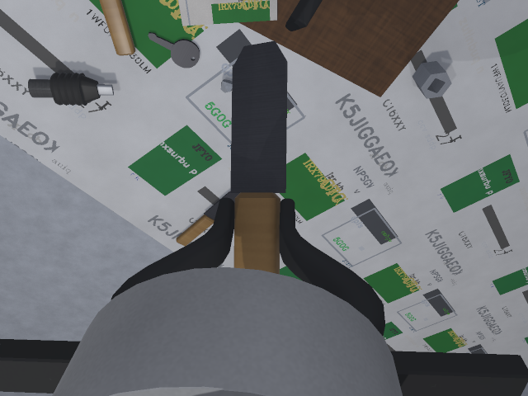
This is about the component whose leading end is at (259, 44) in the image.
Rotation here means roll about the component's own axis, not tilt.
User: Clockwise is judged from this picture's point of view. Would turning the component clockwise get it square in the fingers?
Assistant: yes
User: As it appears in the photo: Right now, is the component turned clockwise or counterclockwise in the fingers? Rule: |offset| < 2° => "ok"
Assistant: counterclockwise
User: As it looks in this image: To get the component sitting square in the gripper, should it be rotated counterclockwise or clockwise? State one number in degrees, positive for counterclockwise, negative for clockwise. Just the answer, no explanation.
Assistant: -21.6
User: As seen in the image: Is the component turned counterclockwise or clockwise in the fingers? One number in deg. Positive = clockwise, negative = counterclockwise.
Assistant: -21.6
